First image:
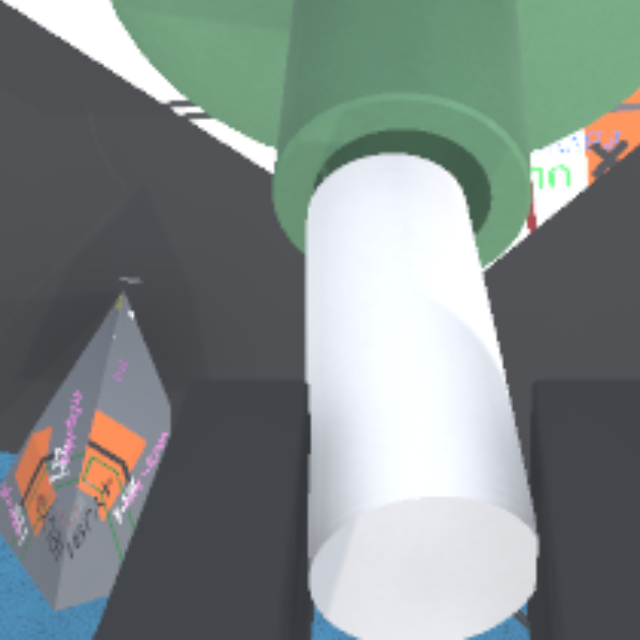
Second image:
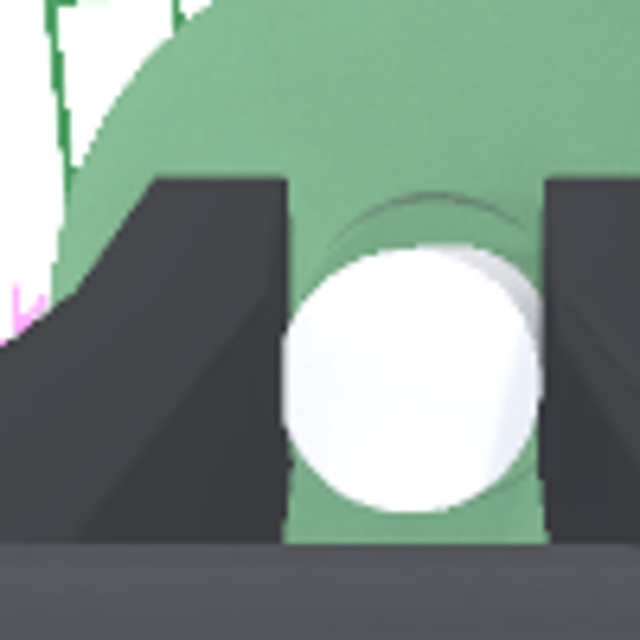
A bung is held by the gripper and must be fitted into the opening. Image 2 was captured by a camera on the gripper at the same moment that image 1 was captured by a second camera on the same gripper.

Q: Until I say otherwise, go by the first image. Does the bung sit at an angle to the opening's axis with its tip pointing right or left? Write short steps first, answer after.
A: Tip at (387,215)
30 mm back along its center line: (422,537)
If it were straight, that would be at (378,539)
The difference has a component of 43.7 px right
At about 15.54 px/mm, that's 43.7 / 15.54 = 2.8 mm
Its rear end leans asin(2.8 / 30) = 5° that way, so its tip points left
Answer: left
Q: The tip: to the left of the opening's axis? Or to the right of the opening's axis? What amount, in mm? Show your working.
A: Tip at (387,215), opening at (402,198)
Gap along the axis ≈ 0.8 mm
Pushed straight in, it lands at (387,208)
Its miss has a component of 14.8 px left
Scale that way ≈ 12.46 px/mm
Offset = 14.8 / 12.46 = 1.2 mm
Answer: left, 1.2 mm
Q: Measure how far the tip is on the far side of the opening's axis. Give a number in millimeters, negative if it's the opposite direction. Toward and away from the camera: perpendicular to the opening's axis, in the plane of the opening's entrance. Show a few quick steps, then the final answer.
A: Tip at (387,215), opening at (402,198)
Gap along the axis ≈ 0.8 mm
Pushed straight in, it lands at (387,208)
Its miss has a component of 10.6 px to the far side
Scale that way ≈ 9.37 px/mm
Offset = 10.6 / 9.37 = 1.1 mm
Answer: 1.1
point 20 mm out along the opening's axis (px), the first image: (399,395)
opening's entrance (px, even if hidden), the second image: (437,354)
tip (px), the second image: (455,339)
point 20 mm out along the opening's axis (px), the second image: (439,380)
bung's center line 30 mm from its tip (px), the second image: (413,377)
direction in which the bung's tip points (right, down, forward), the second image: [0.09, -0.08, 0.99]
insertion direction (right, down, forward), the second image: [0.00, -0.08, 1.00]
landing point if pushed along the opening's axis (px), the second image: (454,338)
